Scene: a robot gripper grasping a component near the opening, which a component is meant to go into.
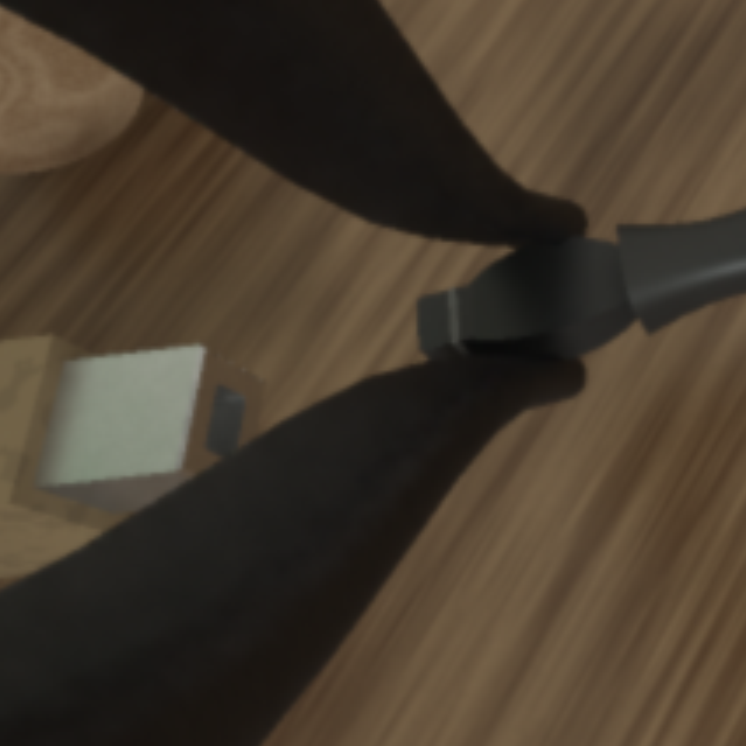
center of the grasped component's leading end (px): (424, 333)
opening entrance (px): (226, 422)
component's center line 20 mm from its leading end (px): (611, 285)
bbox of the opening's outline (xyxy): [204, 382, 246, 462]
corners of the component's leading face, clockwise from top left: (415, 300), (430, 317), (433, 365), (418, 349)
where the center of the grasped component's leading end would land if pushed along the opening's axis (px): (190, 361)
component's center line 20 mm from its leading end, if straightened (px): (609, 311)
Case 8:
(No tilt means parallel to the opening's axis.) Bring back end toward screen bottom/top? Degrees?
Toward screen bottom, 8°
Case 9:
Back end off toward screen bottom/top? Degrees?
Toward screen top, 8°
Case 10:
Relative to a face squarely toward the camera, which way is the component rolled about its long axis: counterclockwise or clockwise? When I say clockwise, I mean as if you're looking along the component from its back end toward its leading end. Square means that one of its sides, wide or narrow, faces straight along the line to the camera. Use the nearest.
clockwise
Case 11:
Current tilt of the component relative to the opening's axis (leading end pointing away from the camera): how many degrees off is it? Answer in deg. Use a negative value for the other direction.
-8
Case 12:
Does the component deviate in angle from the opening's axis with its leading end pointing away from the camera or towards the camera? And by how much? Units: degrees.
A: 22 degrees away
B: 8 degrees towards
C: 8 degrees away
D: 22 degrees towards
B
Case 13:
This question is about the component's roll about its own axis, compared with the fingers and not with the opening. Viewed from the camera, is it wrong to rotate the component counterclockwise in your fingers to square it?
No
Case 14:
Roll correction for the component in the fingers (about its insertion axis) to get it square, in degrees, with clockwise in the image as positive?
-30°
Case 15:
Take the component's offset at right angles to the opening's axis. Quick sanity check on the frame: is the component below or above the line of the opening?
Above
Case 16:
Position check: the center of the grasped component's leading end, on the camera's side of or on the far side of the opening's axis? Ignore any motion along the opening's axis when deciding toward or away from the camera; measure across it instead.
camera's side
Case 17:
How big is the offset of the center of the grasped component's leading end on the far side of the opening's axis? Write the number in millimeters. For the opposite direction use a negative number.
-4.7
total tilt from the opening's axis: 11 degrees
